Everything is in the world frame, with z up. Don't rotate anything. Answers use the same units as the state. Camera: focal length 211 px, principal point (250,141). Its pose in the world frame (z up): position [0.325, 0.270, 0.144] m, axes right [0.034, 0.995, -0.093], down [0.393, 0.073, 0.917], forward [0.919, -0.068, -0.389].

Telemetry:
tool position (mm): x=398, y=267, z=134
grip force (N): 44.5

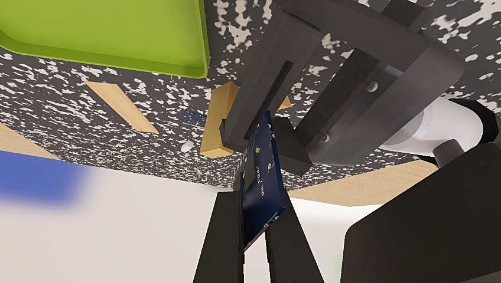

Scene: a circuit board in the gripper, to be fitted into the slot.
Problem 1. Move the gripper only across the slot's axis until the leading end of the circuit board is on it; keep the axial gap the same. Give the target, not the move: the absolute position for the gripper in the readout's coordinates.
x=385, y=274, z=127
